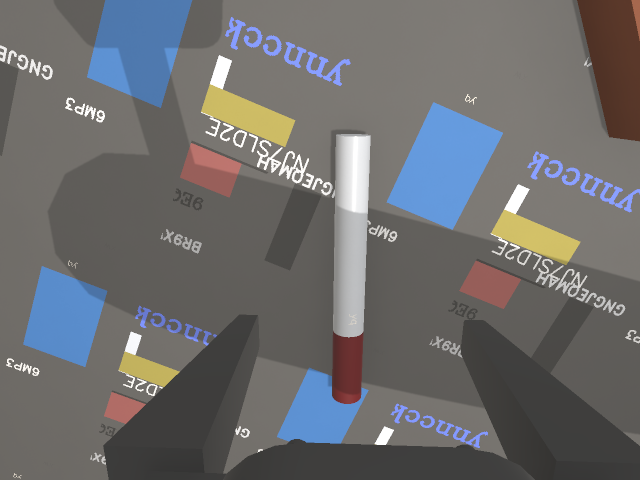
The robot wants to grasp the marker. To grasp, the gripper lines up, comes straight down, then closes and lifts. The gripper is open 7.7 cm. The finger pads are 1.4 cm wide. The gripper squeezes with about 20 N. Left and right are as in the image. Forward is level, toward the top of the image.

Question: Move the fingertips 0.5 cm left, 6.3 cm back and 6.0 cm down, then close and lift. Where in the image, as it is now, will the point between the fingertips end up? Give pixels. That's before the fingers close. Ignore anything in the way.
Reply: (343, 382)

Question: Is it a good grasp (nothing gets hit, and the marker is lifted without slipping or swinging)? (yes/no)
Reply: yes
